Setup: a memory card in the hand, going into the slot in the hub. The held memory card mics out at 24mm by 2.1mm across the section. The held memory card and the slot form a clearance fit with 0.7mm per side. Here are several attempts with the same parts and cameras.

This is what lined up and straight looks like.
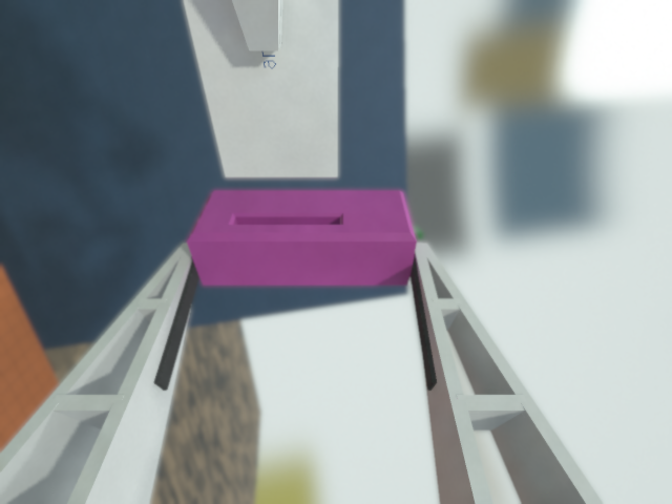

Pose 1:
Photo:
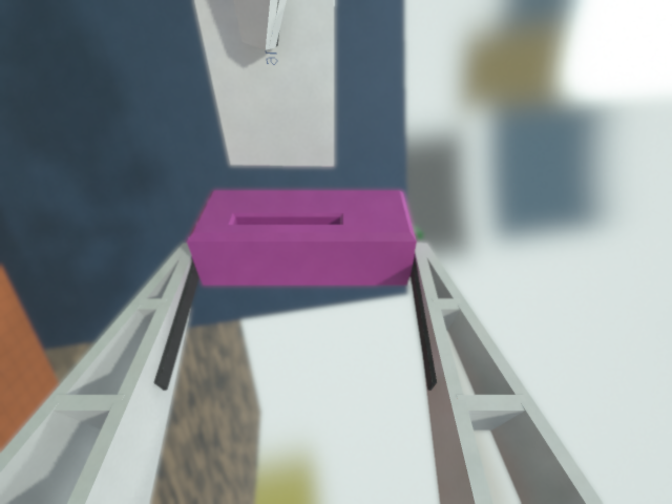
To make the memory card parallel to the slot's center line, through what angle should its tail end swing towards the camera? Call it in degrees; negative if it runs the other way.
-1
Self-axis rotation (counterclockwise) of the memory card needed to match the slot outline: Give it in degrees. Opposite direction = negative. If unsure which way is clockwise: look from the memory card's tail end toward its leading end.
1
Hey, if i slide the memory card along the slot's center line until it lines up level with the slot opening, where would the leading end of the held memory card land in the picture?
x=286, y=201

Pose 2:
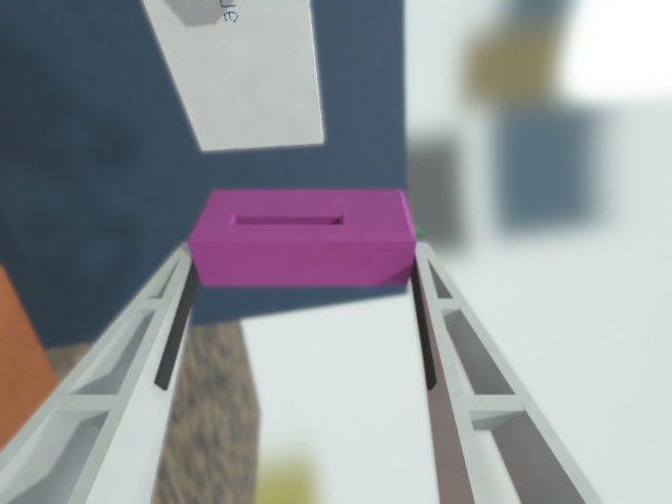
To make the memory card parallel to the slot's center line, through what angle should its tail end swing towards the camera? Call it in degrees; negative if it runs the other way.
-5
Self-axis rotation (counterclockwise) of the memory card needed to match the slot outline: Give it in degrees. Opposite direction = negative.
0
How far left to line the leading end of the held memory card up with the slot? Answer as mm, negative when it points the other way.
-3.0
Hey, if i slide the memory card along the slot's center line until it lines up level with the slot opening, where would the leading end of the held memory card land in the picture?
x=274, y=222

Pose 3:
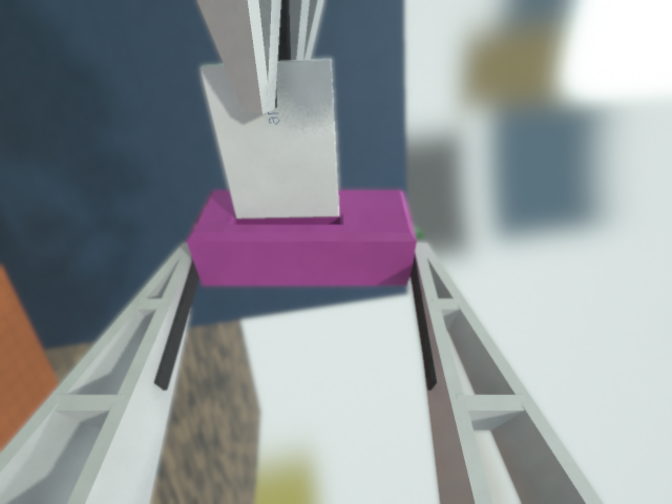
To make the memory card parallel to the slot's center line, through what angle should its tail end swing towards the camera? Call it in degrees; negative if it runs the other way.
7
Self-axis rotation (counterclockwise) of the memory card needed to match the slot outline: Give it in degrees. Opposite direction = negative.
2
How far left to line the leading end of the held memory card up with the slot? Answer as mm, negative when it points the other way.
0.3
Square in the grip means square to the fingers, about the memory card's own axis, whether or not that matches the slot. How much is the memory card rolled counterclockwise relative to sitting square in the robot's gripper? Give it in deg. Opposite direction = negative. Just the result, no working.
25
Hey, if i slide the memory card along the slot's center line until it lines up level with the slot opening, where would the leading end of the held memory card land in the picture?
x=288, y=218

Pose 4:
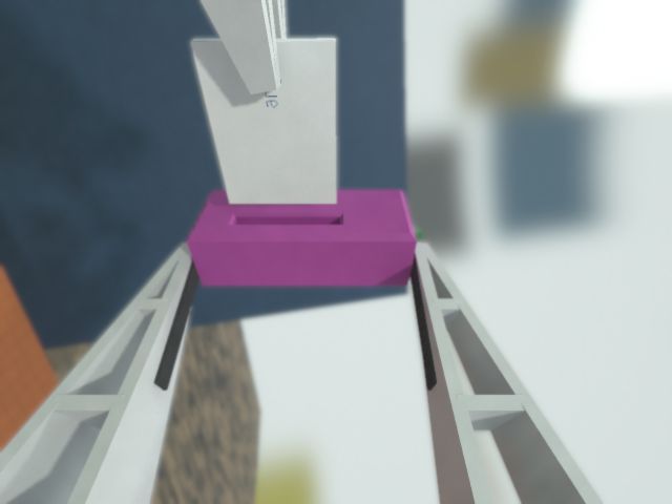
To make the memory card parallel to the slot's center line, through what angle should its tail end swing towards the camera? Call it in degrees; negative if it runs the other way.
0
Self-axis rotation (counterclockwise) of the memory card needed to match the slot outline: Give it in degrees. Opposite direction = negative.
0
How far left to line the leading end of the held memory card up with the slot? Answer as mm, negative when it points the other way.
-0.3
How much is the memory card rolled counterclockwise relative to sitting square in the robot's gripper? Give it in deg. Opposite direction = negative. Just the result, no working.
3
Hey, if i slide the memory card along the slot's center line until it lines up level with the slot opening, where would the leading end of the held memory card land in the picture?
x=285, y=219

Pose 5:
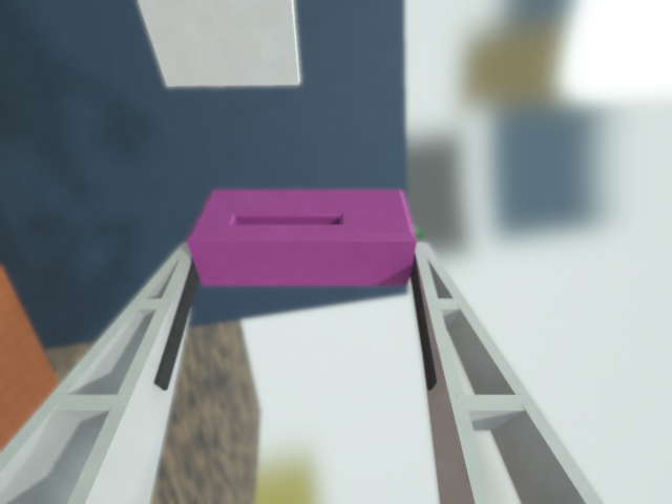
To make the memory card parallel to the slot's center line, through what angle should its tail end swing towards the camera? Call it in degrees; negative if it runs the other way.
-1
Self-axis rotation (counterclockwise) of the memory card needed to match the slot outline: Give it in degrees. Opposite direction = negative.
2
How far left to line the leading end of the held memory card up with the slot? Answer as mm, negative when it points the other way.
-6.7
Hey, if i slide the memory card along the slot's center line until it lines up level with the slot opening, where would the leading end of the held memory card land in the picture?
x=258, y=217

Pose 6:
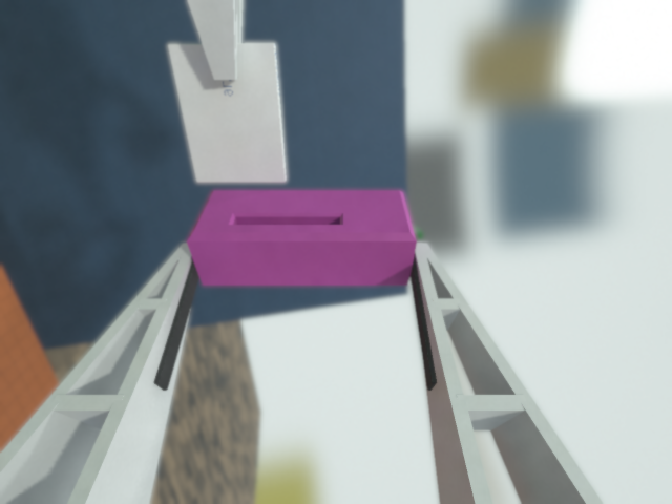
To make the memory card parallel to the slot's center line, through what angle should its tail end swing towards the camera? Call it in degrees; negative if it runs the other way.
12
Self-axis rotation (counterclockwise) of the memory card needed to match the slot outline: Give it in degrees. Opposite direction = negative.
2
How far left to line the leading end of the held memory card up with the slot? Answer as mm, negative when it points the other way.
-9.6
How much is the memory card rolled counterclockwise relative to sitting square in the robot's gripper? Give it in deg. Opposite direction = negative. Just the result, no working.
-10
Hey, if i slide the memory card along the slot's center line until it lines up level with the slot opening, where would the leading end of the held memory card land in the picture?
x=242, y=184

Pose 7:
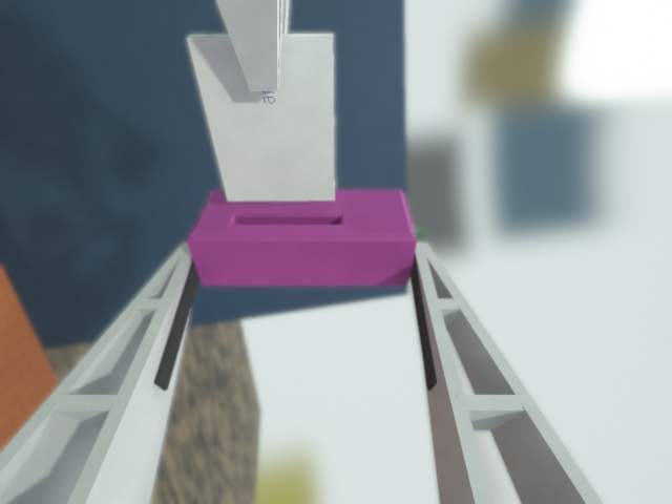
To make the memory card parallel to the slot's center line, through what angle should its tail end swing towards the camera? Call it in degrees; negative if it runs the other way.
0
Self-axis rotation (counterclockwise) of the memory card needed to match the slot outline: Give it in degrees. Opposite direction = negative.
0
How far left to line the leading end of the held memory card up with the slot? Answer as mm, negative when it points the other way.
-0.7
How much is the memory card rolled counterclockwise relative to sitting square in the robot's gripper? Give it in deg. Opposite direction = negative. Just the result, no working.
0
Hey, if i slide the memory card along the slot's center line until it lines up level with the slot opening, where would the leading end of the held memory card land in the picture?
x=284, y=218
